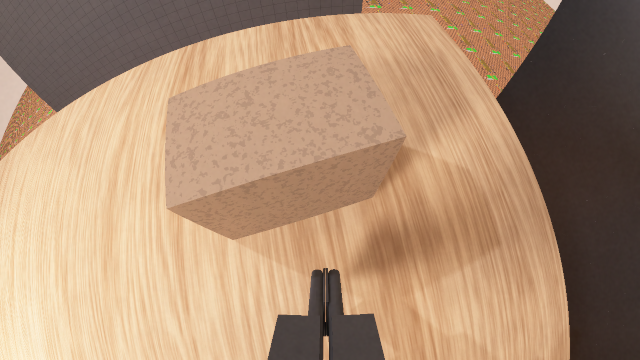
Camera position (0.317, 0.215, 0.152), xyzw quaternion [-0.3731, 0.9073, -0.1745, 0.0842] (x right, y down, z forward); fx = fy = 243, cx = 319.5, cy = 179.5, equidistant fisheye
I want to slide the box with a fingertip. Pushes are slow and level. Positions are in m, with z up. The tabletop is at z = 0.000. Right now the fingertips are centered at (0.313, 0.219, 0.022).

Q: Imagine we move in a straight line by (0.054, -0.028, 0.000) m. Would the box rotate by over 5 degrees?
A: No
